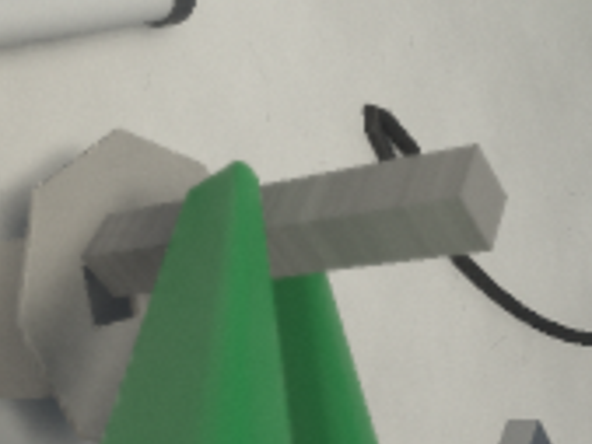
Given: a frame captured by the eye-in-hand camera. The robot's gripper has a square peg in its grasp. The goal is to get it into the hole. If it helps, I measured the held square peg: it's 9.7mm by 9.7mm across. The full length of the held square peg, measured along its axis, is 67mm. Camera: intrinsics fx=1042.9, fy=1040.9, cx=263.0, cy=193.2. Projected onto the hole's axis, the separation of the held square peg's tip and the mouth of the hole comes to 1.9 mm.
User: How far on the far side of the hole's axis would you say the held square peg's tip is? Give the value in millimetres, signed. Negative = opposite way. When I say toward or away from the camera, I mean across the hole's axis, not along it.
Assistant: -1
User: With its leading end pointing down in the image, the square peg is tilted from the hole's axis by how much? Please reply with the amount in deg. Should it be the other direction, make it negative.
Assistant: 0
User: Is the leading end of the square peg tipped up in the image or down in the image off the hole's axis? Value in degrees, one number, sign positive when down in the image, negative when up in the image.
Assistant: 0
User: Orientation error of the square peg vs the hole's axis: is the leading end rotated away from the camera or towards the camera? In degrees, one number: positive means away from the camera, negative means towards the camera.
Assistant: -2
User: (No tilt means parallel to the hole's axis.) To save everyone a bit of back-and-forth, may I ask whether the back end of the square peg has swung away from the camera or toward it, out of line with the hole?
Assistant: Away
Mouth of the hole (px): [112, 291]
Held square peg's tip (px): [110, 255]
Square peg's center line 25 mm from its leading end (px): [228, 237]
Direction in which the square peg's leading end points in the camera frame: [-0.79, 0.15, 0.59]
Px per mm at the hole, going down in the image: 6.0
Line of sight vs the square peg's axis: 45°
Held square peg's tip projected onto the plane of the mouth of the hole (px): [103, 256]
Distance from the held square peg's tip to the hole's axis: 6 mm
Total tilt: 2°
